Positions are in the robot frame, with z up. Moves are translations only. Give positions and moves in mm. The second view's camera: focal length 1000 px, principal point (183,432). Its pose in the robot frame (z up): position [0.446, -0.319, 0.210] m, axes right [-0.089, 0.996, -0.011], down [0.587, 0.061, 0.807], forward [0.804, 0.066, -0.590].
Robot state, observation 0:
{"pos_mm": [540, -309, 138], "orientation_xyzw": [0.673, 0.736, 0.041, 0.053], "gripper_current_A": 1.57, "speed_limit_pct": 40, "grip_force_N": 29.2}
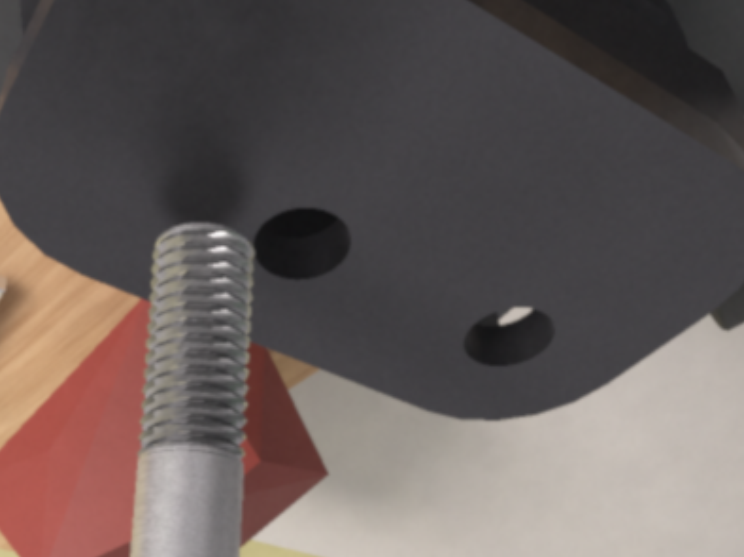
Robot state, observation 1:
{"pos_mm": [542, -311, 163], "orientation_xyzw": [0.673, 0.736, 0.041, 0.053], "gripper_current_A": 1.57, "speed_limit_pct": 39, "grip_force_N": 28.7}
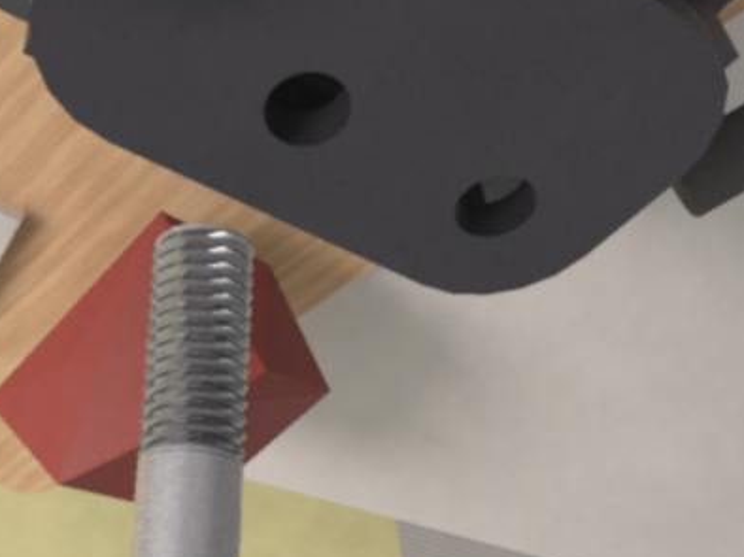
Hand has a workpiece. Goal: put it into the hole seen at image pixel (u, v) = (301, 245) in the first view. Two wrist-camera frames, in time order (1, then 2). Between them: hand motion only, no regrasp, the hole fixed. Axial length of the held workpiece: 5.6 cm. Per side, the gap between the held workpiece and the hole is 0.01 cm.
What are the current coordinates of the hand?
[542, -311, 163]

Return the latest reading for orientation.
[0.673, 0.736, 0.041, 0.053]
